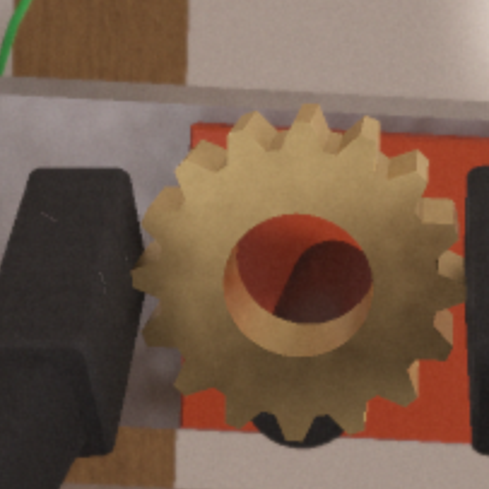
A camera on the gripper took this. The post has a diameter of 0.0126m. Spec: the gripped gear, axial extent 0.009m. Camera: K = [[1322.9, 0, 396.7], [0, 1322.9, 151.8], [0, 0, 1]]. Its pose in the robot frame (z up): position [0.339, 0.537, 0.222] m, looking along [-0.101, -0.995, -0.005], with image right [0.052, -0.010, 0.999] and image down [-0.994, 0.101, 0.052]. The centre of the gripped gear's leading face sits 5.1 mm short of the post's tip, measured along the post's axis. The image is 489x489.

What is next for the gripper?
Swing the gripped gear's back end 7° toward the top of the picture, pivoting on its leading end. Shift the gripped gear 1.0 mm to the left and 15.1 mm toward the bottom of the picture. Then slide it straight on.

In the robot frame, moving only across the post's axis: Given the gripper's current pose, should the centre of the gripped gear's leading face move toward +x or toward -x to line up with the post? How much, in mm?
15.1 mm -x

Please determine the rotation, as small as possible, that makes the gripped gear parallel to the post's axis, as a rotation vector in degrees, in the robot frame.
[1, 0, -8]

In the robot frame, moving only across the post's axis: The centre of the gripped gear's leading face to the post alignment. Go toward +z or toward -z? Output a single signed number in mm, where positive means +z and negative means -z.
-0.3

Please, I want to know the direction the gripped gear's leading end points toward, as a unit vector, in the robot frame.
[0.13, -0.99, 0.01]
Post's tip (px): (301, 391)
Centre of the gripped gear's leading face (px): (306, 257)
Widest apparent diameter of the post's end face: 120 px
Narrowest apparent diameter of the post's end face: 116 px
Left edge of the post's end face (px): (241, 390)
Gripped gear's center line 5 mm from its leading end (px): (301, 273)
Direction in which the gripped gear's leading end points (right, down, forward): [0.03, -0.23, 0.97]
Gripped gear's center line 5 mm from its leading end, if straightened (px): (302, 267)
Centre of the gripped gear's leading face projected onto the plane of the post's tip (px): (310, 248)
